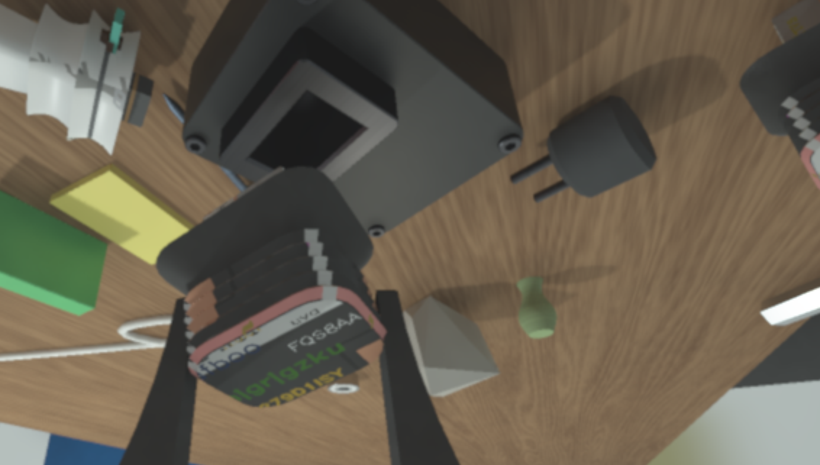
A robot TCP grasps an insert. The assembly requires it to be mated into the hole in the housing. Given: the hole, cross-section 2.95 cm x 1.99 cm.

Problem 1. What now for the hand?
Tilt the insert's tail end 11° to the left and 13° away from the viewer, pivoting on its tip. Twist it 25° anticlockwise, as seen from its tail end. Shift the insert 13 mm to the right and 2 mm toward the viewer. Then guide it straight in.
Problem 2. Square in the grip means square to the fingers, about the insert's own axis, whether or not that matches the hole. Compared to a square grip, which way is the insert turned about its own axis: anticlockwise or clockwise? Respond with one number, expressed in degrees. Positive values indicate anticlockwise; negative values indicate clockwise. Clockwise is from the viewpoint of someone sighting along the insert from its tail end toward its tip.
28
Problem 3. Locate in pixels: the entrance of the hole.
(304, 145)
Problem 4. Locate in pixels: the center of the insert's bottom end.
(257, 209)
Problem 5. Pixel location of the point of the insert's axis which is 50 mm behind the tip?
(292, 359)
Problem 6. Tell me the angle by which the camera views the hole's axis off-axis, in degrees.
45°
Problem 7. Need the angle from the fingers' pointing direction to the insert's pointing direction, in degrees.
12°
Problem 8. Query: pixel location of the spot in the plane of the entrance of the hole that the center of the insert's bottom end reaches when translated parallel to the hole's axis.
(260, 148)
